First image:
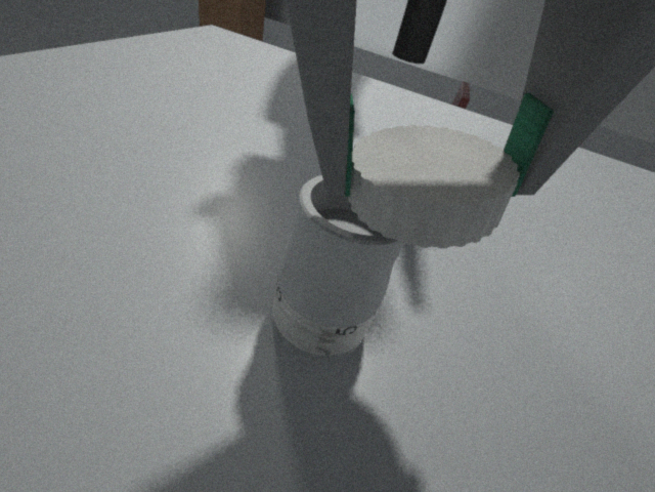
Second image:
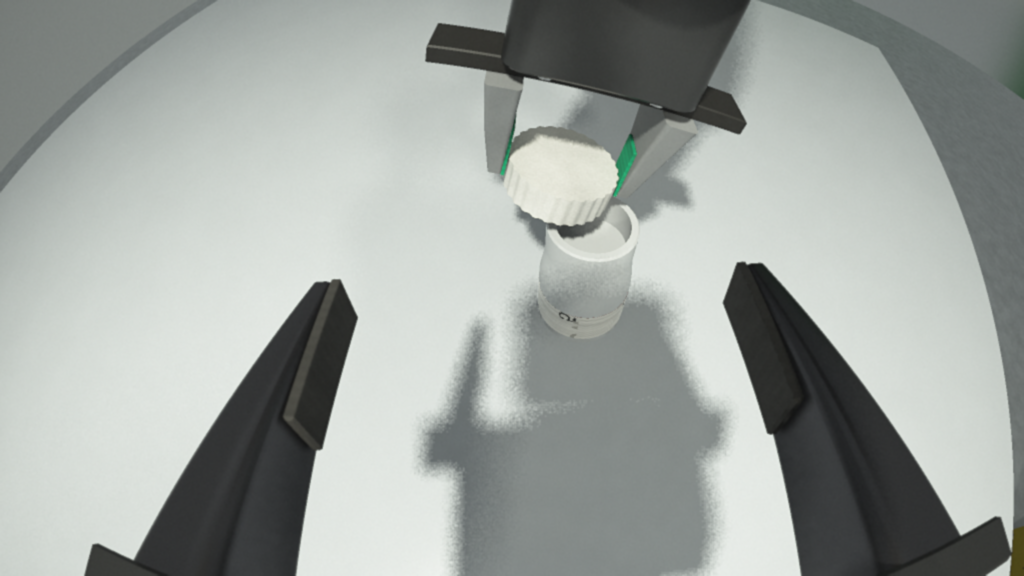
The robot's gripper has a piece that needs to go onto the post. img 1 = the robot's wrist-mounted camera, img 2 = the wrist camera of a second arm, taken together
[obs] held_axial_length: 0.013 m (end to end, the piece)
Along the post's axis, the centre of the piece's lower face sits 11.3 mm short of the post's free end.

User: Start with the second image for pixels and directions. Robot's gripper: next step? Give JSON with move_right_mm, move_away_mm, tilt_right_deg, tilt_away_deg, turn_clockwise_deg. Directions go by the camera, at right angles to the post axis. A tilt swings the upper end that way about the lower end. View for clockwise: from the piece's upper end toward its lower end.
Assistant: {"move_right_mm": 16.1, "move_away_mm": -7.3, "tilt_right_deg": -12, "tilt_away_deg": -2, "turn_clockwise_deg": 0}
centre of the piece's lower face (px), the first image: (422, 198)
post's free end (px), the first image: (357, 203)
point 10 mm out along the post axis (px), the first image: (366, 176)
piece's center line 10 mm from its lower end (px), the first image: (429, 167)
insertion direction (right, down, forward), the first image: [-0.21, 0.73, 0.65]
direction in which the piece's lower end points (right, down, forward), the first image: [0.00, 0.74, 0.67]
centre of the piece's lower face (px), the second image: (556, 184)
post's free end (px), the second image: (593, 222)
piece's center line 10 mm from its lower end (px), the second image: (563, 165)
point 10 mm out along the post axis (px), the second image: (596, 205)
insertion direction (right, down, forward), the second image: [0.03, 0.56, 0.83]
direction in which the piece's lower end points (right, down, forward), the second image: [-0.18, 0.54, 0.82]
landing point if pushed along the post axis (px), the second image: (555, 205)
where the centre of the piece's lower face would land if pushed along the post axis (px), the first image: (407, 229)
